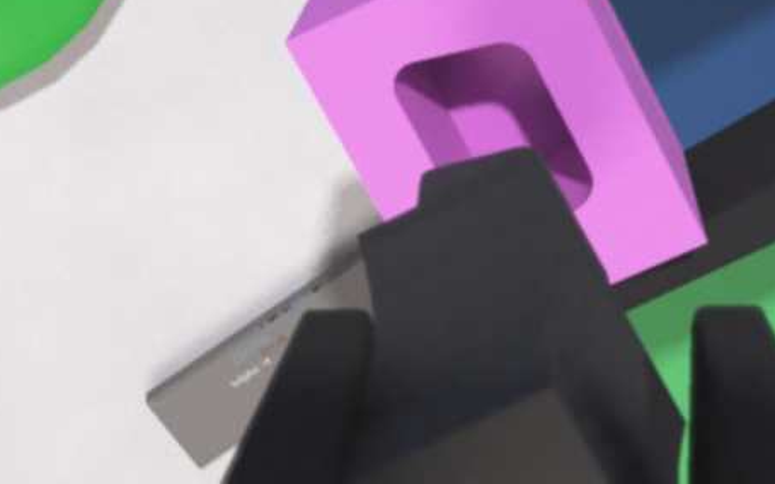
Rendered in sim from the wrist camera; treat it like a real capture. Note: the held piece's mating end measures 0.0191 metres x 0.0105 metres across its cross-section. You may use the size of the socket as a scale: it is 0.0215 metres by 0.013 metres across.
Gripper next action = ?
Shift the held piece 2 mm left and 4 mm to the near side. Then push it straight in.
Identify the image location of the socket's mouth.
(499, 144)
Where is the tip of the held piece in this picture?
(520, 236)
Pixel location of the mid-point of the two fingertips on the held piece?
(533, 418)
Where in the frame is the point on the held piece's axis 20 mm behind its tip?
(526, 356)
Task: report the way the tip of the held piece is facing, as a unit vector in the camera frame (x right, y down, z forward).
[-0.01, -0.25, 0.97]
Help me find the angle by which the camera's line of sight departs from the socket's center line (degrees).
23
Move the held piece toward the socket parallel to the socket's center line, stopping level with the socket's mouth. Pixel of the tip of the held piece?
(521, 188)
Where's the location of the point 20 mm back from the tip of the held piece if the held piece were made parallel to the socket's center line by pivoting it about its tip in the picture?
(518, 361)
